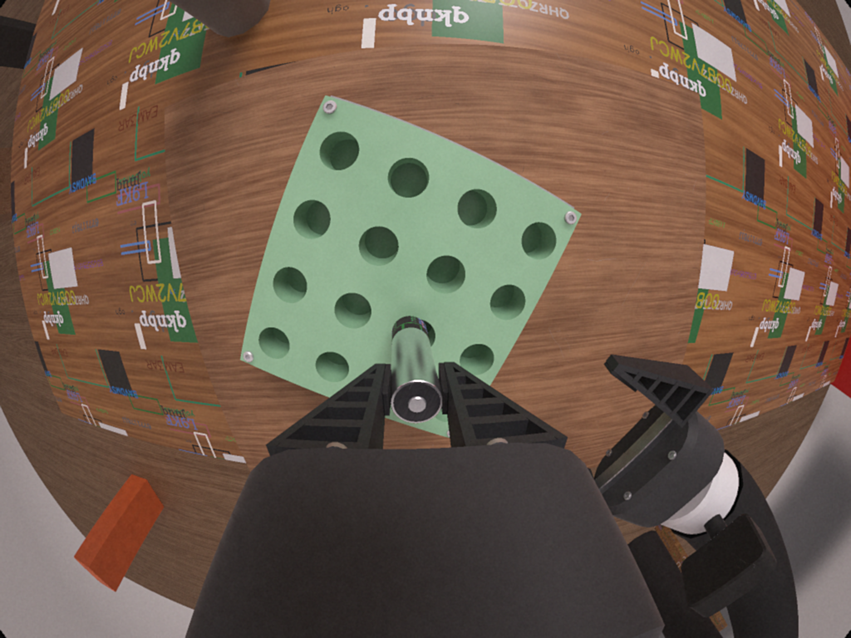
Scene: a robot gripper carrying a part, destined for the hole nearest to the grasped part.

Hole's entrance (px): (416, 336)
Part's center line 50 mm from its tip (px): (414, 381)
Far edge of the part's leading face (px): (409, 347)
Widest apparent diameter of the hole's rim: 37 px
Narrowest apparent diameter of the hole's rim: 34 px
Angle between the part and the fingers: 3°
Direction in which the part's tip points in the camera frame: [-0.08, -0.35, 0.93]
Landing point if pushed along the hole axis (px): (409, 329)
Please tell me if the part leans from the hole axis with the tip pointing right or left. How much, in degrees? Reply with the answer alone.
Left, 3°
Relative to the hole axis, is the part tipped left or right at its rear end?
Right
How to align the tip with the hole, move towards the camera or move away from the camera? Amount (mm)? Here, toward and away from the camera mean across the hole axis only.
Away, 3.9 mm
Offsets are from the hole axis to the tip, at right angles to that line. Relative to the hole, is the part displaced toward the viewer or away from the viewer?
Toward the viewer
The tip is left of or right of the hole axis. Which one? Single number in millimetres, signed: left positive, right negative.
4.0
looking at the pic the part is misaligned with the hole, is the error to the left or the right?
to the left
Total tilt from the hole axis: 3°
